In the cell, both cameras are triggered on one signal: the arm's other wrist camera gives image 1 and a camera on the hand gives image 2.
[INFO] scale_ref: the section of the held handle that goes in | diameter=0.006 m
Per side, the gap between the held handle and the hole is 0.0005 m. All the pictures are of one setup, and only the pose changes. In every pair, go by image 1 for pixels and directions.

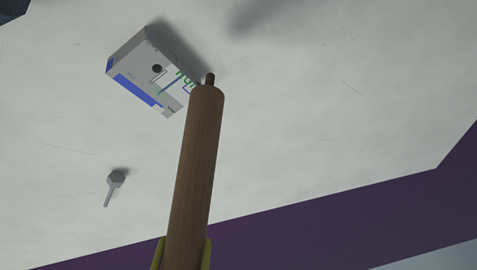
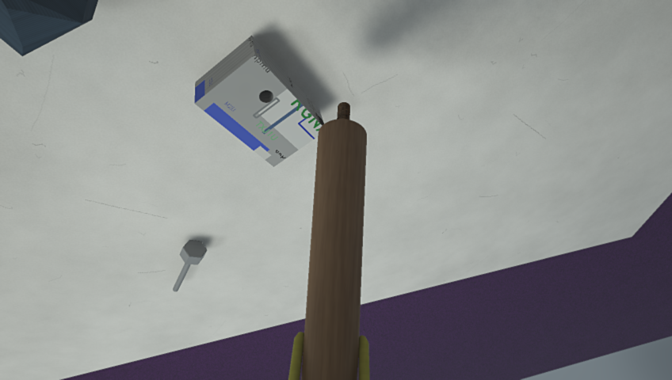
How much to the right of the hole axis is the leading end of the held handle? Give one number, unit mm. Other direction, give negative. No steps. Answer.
34.1

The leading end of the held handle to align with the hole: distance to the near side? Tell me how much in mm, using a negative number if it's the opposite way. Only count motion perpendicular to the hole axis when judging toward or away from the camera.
-2.5
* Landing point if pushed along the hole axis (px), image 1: (206, 59)
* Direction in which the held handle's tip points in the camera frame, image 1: [0.05, -0.83, 0.55]

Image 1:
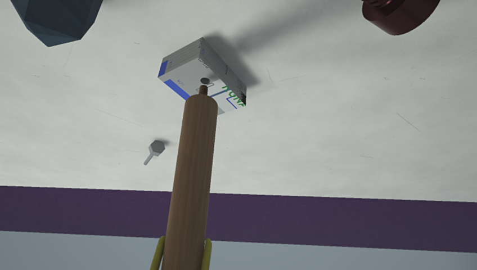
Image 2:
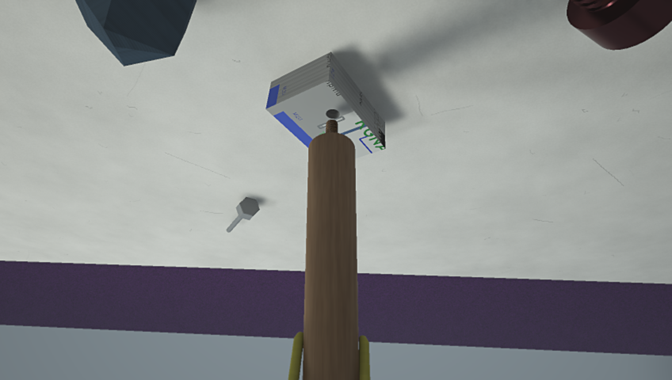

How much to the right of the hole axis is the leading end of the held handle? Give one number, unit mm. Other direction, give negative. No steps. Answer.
-0.3

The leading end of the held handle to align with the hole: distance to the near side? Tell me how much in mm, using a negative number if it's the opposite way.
-1.7
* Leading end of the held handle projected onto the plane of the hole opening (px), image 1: (205, 79)
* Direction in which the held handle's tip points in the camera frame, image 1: [0.00, -0.77, 0.64]

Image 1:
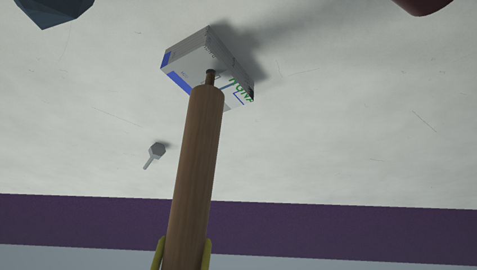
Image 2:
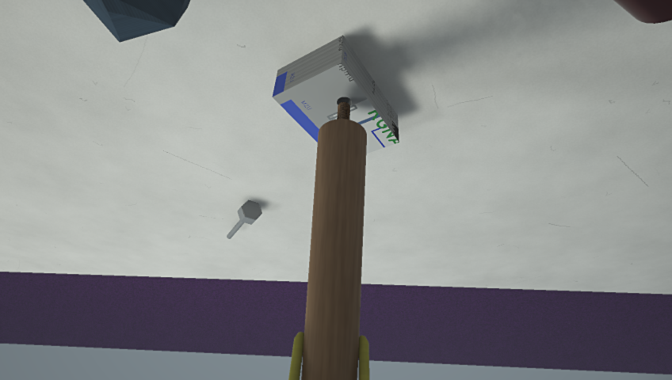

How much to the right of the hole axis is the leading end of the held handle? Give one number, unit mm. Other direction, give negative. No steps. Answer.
0.0

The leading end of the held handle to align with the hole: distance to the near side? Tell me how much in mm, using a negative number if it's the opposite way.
0.0
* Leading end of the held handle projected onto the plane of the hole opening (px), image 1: (211, 72)
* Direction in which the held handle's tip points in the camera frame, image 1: [0.05, -0.83, 0.55]

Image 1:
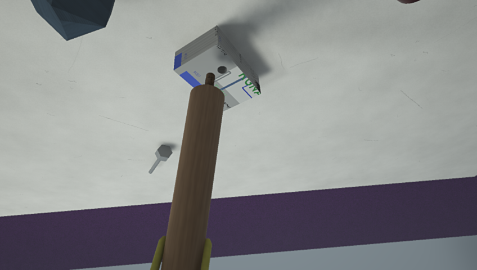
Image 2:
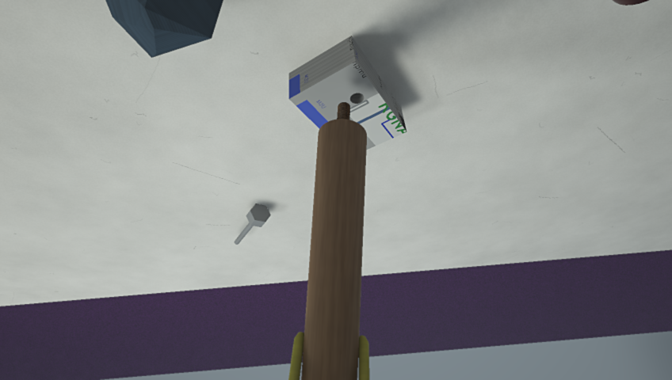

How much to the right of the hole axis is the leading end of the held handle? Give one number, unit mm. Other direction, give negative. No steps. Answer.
-7.9

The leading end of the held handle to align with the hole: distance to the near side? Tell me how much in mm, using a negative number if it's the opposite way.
-6.9
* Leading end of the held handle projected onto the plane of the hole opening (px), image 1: (210, 62)
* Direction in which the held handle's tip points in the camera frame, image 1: [0.05, -0.83, 0.55]

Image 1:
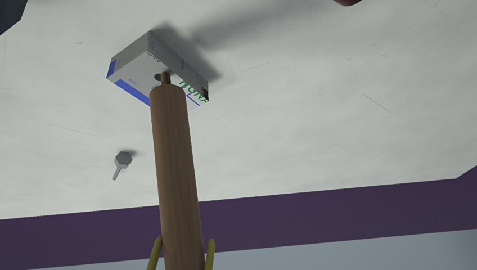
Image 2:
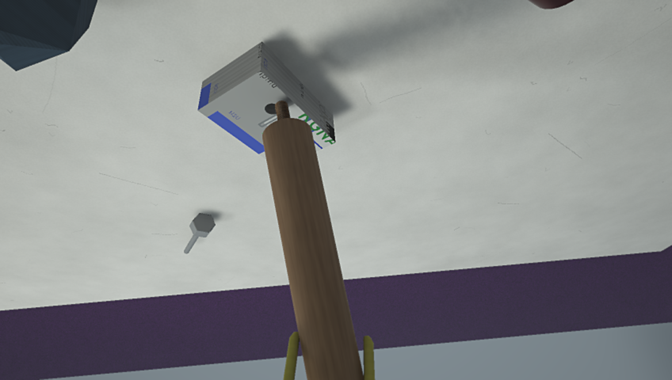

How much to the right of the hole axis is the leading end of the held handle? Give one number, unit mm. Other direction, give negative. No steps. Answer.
3.3

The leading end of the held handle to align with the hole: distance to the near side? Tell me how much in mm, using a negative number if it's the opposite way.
-4.7
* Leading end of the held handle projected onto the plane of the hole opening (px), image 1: (165, 73)
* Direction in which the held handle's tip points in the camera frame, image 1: [-0.22, -0.83, 0.52]
